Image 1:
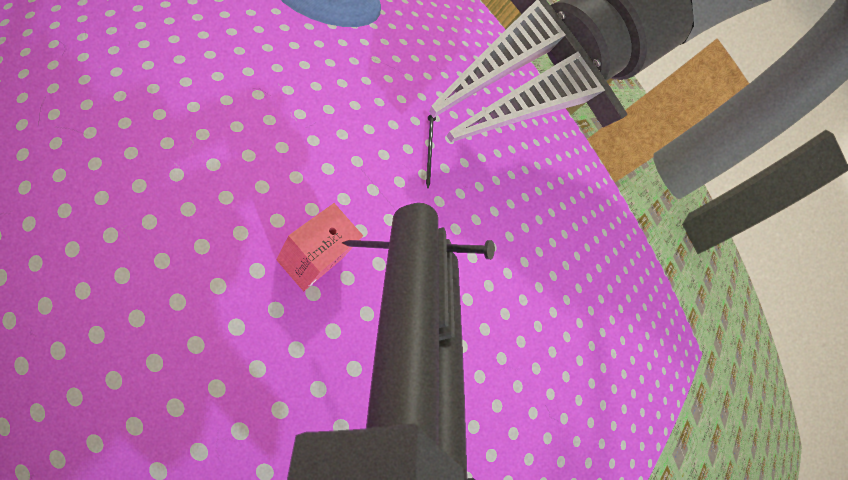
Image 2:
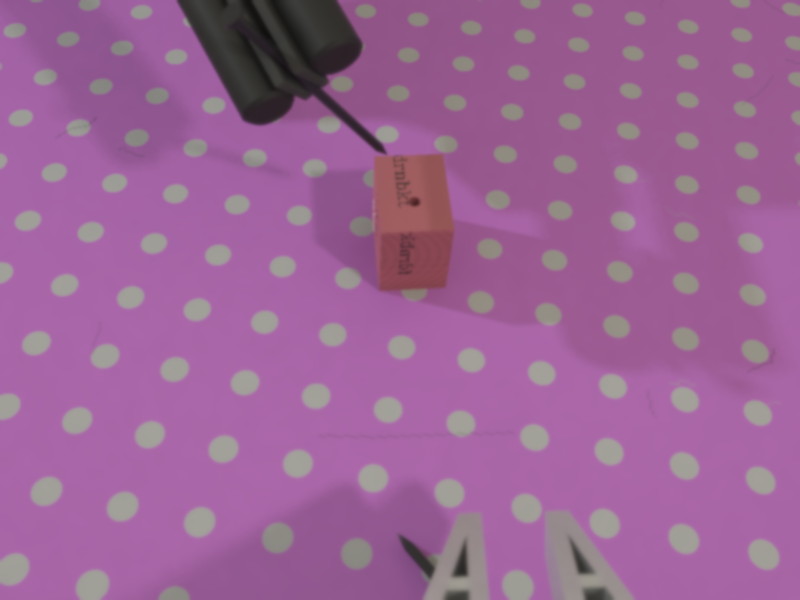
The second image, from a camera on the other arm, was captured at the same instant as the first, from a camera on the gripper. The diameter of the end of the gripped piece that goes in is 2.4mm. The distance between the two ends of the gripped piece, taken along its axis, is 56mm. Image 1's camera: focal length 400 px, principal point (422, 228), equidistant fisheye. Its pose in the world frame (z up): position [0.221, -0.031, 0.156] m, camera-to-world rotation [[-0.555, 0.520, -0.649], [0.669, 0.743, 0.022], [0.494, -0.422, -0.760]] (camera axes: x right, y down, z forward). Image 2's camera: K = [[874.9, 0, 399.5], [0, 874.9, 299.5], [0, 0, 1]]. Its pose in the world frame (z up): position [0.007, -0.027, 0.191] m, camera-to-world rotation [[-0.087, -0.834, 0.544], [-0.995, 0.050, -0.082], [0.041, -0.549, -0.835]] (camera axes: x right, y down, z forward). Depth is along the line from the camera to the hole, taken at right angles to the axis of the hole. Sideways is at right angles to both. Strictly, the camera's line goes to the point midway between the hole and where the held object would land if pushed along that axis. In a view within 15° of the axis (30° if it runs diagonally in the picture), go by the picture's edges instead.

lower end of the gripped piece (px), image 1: (341, 242)
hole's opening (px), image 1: (332, 231)
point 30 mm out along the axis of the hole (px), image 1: (362, 192)
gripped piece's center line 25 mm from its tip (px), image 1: (398, 245)
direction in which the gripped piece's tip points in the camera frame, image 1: [-0.84, -0.01, 0.55]
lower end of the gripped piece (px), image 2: (386, 154)
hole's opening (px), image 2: (414, 201)
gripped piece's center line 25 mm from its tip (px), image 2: (326, 99)
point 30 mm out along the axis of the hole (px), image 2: (422, 112)
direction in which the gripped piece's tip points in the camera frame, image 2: [0.51, 0.34, 0.79]
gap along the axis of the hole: 10.2 mm
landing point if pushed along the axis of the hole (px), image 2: (385, 182)
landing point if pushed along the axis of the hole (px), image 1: (332, 253)

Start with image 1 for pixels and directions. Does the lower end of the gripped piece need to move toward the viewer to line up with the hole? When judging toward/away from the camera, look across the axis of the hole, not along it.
no

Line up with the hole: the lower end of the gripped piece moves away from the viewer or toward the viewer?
away

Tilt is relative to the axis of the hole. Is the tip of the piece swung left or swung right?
It's swung left.

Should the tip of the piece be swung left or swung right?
It should be swung right.

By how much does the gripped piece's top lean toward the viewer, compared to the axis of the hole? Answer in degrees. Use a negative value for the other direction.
1

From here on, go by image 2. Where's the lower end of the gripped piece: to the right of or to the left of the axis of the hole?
left

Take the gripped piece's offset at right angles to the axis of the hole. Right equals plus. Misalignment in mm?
-7.4 mm
